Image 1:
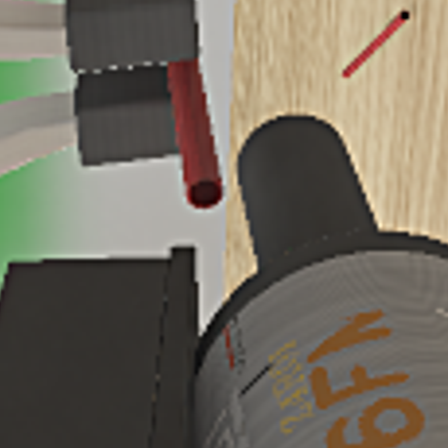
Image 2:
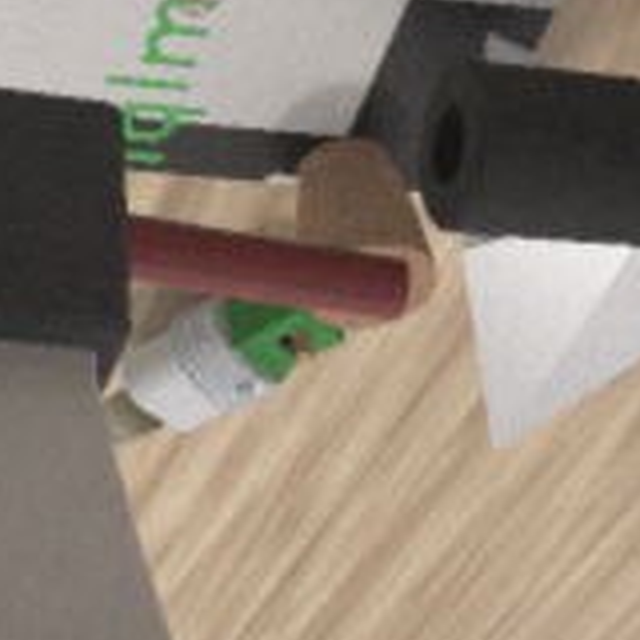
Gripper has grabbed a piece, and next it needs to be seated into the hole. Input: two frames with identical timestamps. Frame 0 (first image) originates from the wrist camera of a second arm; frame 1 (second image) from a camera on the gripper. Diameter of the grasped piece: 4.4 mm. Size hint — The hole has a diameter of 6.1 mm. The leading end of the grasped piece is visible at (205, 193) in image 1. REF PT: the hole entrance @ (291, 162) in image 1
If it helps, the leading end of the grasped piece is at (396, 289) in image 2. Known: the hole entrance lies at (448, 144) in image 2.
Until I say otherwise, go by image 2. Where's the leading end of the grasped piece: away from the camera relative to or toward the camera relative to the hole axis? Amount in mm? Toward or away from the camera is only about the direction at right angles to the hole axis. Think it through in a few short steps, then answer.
Image 2: leading end at (396, 289), hole at (448, 144)
Image 1: leading end at (205, 193), hole at (291, 162)
Let g be the gap along the axis, d the offset away from image 2's camera, and s the offset downward in image 2
s ≈ 10.5 mm
In image 2 it looks 2.3 mm out along the axis: 0.93 g + 0.36 d - 0.02 s = 2.3
In image 1 it looks -0.3 mm out along the axis: 0.52 g - 0.76 d - 0.38 s = -0.3
Solving: g = 3.6 mm, d = -2.4 mm
Answer: 2.4 mm toward
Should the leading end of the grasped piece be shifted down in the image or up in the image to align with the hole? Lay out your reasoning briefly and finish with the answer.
Leading end at (396, 289), hole at (448, 144)
Gap along the axis ≈ 3.6 mm
Pushed straight in, it lands at (444, 292)
Its miss has a component of 148.3 px down in the image
Scale that way ≈ 14.11 px/mm
Offset = 148.3 / 14.11 = 10.5 mm
Answer: Up
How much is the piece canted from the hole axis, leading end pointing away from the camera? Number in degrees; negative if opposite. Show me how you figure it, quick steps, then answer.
If it were straight, the piece would be seen about 70° from end-on
It's seen about 65° from end-on
Its rear end leans 70 - 65 = 5° toward the camera, so its leading end points away from the camera
Answer: 5
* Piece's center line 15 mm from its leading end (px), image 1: (192, 118)
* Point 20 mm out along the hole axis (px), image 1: (266, 81)
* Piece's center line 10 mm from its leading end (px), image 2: (263, 268)
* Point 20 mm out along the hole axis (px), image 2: (176, 114)
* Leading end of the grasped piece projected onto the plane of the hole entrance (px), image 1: (208, 211)
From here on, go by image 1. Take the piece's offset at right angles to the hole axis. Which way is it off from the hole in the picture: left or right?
Left
